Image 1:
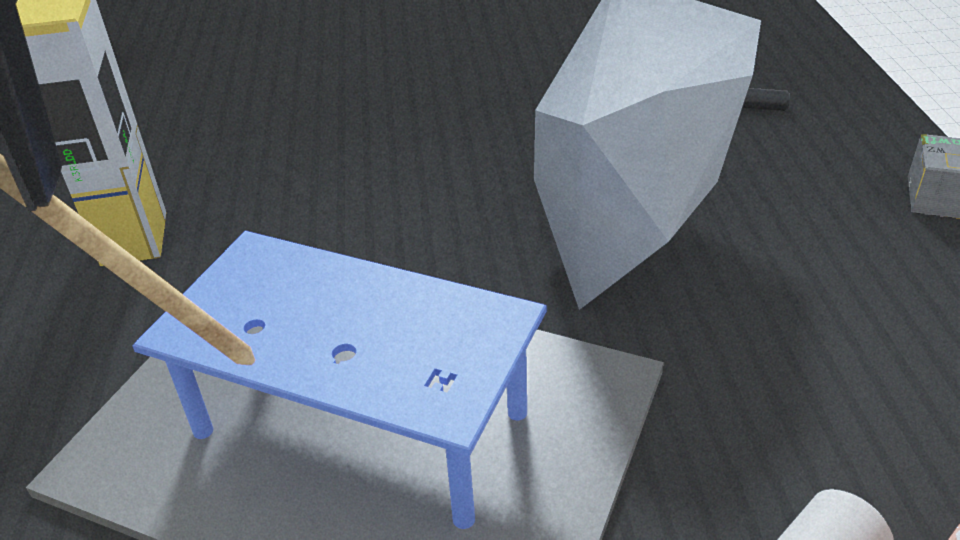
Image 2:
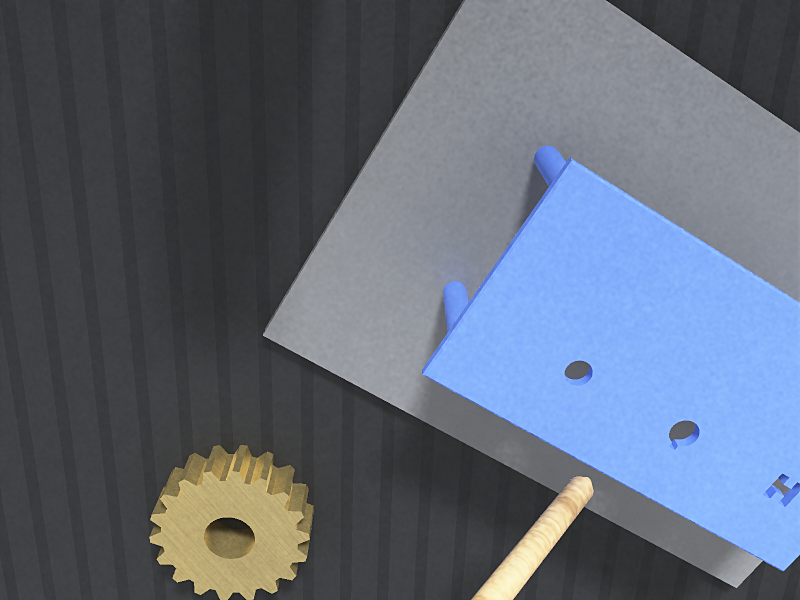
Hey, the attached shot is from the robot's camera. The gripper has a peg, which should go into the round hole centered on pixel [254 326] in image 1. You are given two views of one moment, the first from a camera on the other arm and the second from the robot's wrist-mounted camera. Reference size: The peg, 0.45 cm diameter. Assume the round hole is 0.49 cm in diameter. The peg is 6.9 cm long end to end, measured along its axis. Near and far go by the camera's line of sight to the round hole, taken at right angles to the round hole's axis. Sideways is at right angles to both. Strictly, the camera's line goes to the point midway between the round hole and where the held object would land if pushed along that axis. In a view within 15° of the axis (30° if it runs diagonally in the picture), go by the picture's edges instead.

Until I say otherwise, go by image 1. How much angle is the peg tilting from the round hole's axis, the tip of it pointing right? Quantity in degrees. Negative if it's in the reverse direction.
31
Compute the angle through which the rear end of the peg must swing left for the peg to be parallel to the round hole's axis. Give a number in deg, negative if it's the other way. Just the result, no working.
-31
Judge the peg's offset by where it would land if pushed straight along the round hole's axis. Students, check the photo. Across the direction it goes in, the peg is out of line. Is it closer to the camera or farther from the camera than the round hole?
Closer
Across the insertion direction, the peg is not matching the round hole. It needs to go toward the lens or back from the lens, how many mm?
Back from the lens, 17.7 mm.
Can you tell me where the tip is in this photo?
(252, 362)
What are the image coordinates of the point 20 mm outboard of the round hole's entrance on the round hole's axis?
(235, 258)
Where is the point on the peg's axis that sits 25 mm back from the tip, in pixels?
(158, 291)
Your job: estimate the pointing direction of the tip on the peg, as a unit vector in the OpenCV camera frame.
[0.57, 0.60, 0.56]
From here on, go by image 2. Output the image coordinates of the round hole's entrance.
(578, 373)
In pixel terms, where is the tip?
(586, 481)
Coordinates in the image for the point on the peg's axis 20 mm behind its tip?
(539, 540)
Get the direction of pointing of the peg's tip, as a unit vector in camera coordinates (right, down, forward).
[0.54, -0.29, 0.79]
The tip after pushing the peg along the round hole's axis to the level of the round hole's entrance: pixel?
(579, 460)
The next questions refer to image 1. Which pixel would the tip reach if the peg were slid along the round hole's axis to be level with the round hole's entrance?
(258, 383)
